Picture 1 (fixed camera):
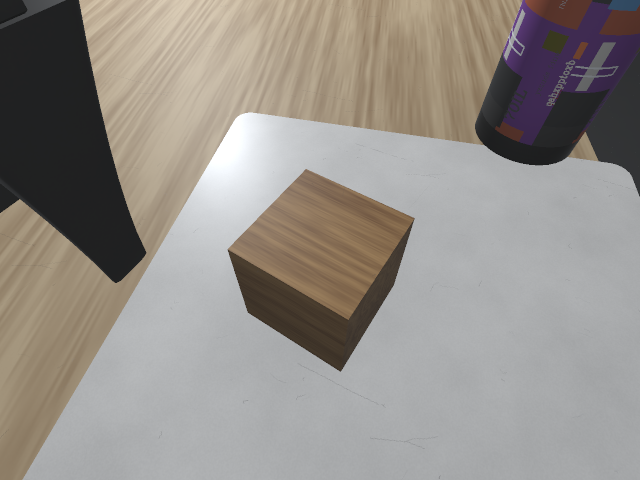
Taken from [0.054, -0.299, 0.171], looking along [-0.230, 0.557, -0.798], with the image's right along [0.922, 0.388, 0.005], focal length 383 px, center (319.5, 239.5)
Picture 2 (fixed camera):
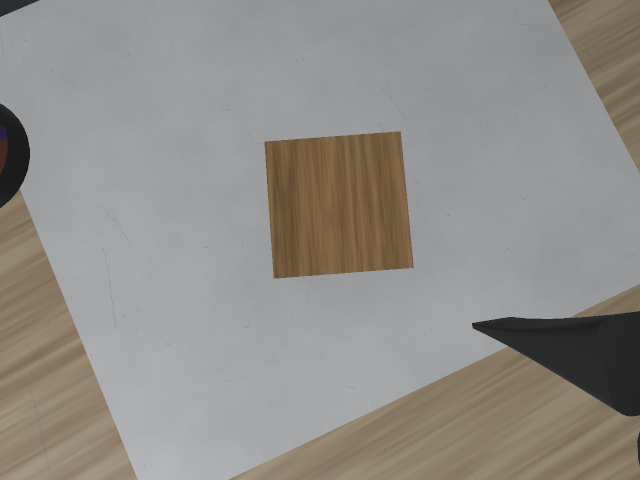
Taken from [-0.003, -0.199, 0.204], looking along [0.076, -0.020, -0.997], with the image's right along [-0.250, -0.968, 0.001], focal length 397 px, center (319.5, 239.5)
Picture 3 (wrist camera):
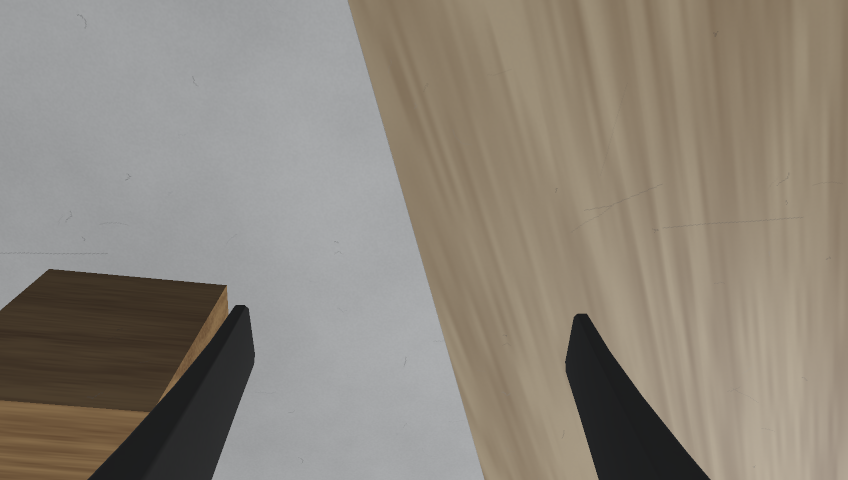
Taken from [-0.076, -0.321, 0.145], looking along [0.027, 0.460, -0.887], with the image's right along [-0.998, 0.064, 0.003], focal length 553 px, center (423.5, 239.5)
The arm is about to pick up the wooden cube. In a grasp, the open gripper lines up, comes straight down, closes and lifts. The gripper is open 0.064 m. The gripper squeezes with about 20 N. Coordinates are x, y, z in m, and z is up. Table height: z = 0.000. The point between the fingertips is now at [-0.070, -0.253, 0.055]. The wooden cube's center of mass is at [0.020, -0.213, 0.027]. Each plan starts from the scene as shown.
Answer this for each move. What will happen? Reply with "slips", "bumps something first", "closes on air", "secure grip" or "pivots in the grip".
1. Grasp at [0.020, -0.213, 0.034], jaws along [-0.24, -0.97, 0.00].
secure grip
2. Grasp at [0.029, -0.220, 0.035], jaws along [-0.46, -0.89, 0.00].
bumps something first
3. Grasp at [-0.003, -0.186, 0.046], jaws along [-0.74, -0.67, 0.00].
slips
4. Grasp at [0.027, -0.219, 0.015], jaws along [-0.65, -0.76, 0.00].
bumps something first
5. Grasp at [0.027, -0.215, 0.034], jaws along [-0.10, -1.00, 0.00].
secure grip
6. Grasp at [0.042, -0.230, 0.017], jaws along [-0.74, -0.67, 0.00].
slips
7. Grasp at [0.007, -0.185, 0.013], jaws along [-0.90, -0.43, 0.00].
slips
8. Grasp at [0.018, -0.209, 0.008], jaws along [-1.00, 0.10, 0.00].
secure grip
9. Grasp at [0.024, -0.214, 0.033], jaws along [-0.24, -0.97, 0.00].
secure grip
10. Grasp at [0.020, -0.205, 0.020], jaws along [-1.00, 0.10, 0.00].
secure grip
